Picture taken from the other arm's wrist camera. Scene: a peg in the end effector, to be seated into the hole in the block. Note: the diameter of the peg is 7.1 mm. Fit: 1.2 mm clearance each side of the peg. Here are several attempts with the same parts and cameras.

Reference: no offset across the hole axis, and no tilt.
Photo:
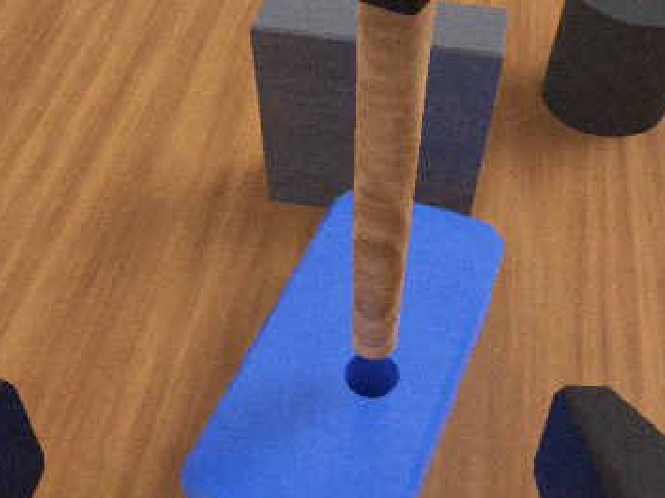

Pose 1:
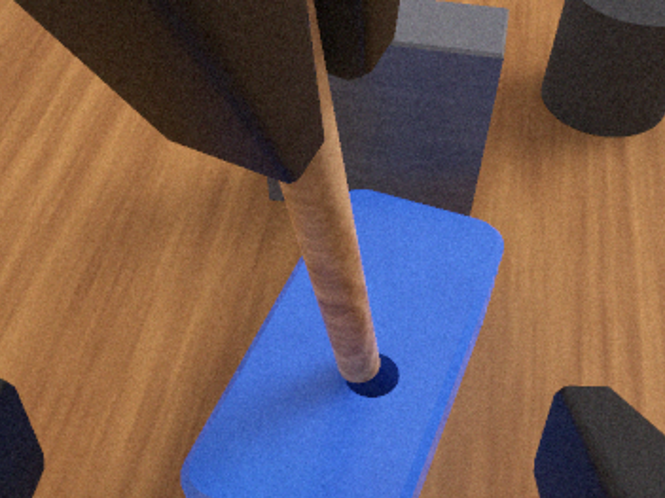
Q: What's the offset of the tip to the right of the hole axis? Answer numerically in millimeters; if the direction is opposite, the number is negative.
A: -2.2

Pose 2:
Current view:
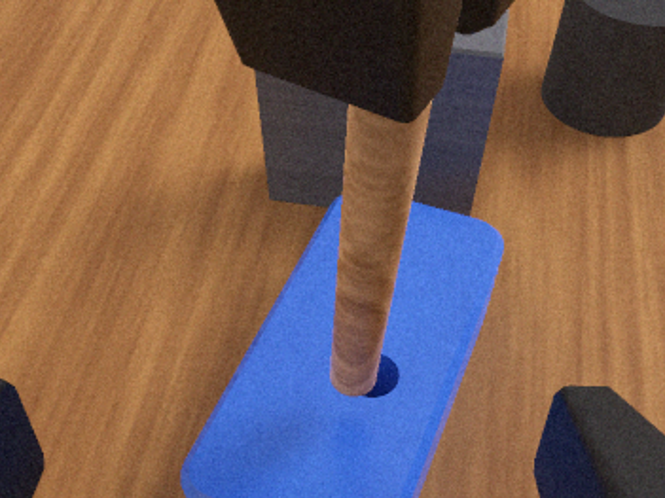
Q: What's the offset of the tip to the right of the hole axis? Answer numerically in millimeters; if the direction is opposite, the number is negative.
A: -3.0
